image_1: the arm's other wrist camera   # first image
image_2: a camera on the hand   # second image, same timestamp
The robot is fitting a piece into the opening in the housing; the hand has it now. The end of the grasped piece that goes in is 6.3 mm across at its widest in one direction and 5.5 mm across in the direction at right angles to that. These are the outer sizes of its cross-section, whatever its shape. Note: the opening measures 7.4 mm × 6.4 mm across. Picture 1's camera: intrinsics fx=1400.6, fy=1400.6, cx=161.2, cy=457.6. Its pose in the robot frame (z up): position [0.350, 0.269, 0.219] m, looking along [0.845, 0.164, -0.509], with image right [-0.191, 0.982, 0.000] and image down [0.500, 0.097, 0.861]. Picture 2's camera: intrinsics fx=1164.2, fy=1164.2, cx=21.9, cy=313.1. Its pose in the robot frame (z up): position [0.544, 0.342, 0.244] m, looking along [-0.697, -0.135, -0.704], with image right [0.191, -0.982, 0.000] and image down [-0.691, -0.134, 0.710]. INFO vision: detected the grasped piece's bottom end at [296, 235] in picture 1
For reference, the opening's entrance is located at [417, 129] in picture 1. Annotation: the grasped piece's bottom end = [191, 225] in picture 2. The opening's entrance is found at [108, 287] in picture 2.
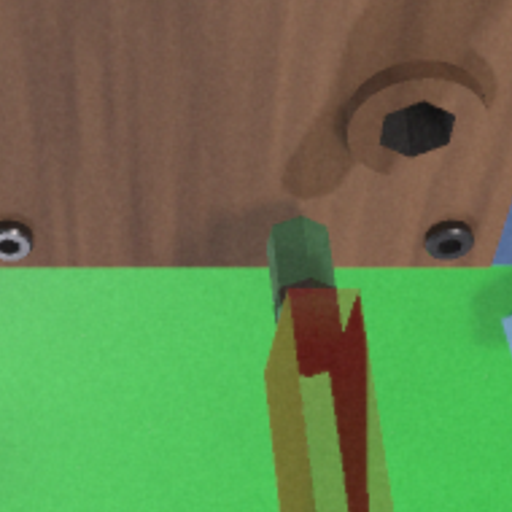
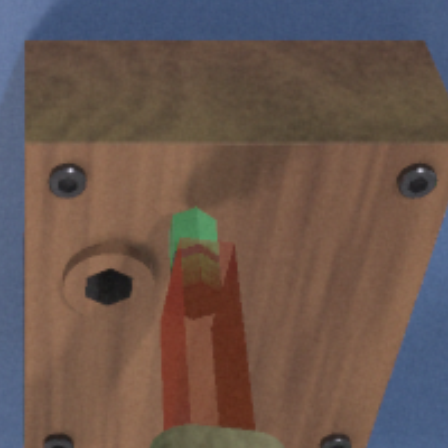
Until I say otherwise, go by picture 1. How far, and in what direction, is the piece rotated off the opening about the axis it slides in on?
5 degrees clockwise

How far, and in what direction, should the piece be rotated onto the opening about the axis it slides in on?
5 degrees counterclockwise

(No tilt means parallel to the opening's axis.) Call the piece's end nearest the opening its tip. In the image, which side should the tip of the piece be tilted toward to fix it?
Right

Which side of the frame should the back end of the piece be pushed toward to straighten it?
Left

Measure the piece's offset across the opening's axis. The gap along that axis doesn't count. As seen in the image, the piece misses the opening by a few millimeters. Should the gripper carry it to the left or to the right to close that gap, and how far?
To the right, 12.0 mm

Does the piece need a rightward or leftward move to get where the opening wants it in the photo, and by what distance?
Rightward, 12.0 mm

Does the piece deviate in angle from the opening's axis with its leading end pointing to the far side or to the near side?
Near side

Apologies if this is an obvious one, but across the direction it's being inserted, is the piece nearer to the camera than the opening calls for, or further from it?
further

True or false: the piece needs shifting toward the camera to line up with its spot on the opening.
True
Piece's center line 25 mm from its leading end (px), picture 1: [326, 461]
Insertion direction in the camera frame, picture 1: [0.00, -0.86, 0.51]
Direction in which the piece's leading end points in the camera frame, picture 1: [-0.06, -0.88, 0.48]
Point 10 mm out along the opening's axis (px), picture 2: [112, 340]
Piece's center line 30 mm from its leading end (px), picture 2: [204, 397]
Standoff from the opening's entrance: 1.7 mm
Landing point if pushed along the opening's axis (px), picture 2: [190, 217]
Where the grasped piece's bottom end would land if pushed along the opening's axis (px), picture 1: [295, 221]

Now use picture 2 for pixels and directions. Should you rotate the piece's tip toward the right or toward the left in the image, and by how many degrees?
Toward the left, 3°

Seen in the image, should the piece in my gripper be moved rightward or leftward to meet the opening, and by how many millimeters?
Leftward, 11.8 mm

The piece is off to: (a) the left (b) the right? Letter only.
b
